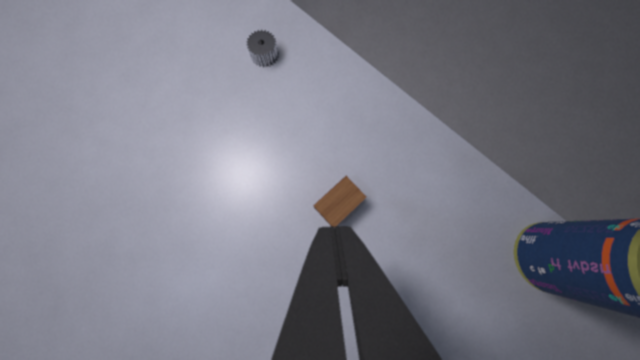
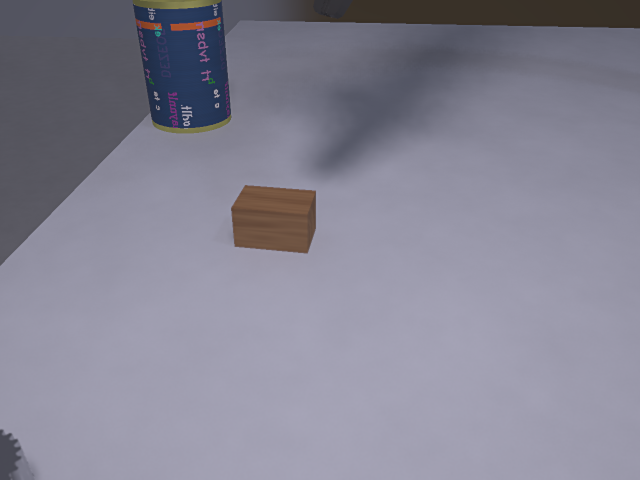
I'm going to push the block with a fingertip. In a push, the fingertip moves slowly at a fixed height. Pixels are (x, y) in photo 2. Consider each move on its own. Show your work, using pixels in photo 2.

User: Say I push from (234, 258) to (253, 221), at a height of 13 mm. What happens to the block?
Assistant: Center of mass: (275, 218)
Looking along the push, its line passes 13 mm left of the center of mass.
Pushing on the left turns it clockwise.
Answer: It slides, and turns clockwise by about 40° (seen from above).

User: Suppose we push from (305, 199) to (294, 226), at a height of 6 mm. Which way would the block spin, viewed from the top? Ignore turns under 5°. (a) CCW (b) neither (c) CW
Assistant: Center of mass: (275, 218)
Looking along the push, its line passes 11 mm left of the center of mass.
Pushing on the left turns it clockwise.
Answer: c
